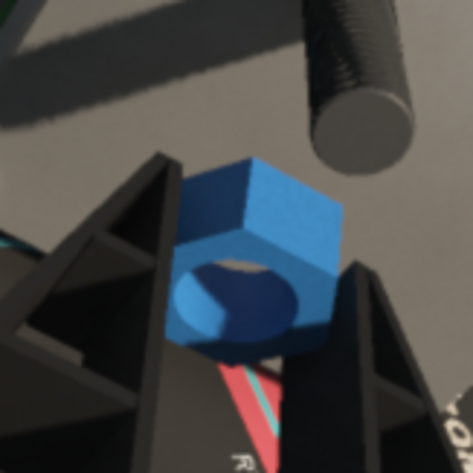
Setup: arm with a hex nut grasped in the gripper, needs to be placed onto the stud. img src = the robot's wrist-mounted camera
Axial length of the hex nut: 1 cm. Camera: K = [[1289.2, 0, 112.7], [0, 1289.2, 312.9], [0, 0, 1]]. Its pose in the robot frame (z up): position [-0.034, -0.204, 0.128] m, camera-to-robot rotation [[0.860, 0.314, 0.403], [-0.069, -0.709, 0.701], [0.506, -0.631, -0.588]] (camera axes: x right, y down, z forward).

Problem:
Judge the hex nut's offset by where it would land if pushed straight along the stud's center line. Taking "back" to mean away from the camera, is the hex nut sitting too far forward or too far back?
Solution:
too far back
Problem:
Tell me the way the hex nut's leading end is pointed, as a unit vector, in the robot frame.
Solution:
[0.15, 0.97, 0.19]
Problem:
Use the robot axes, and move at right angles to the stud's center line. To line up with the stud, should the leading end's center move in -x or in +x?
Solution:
+x
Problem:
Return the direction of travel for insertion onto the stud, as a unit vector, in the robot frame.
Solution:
[0.18, 0.98, 0.00]
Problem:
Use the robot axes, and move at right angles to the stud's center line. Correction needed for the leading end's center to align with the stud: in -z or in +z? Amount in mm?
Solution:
+z, 10.0 mm
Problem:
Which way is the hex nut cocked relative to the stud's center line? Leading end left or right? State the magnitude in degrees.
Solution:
Right, 6°
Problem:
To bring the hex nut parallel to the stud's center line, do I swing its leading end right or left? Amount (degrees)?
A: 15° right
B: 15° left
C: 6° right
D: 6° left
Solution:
D
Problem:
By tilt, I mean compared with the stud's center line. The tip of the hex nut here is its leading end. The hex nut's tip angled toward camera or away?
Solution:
toward
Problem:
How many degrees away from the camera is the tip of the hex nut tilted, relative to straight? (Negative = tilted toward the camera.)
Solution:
-10°
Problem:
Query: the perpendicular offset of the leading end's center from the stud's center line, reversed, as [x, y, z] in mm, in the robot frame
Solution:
[8.6, -1.6, 10.0]
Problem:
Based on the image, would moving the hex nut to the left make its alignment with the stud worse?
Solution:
Yes
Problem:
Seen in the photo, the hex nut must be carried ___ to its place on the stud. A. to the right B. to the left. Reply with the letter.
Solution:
A
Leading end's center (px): (246, 230)
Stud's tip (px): (362, 135)
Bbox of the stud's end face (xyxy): [310, 90, 414, 177]
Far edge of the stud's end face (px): (362, 177)
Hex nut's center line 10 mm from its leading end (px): (236, 301)
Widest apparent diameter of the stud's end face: 105 px
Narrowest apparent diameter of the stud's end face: 86 px
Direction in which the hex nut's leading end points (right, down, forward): [0.16, -0.76, 0.63]
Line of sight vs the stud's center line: 32°
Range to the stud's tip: 14.9 cm
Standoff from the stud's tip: 13.5 mm
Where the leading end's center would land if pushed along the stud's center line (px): (247, 161)
